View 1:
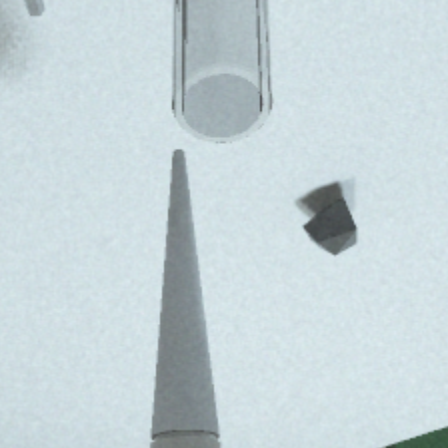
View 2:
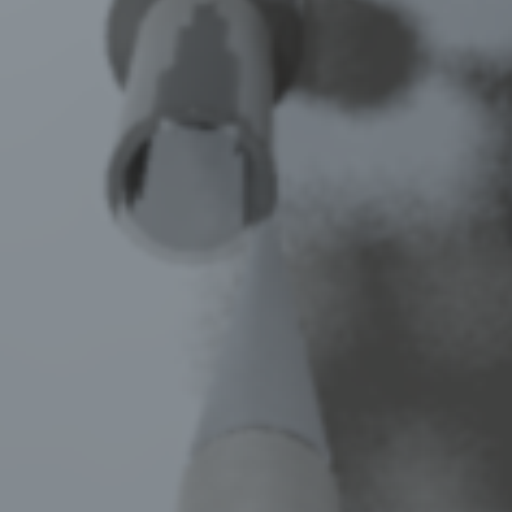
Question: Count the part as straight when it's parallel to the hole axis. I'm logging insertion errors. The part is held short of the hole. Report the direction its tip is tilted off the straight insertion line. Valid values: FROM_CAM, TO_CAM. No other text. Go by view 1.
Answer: TO_CAM
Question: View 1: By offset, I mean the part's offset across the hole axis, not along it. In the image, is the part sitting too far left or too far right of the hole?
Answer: Left
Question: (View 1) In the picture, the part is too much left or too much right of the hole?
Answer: Too much left
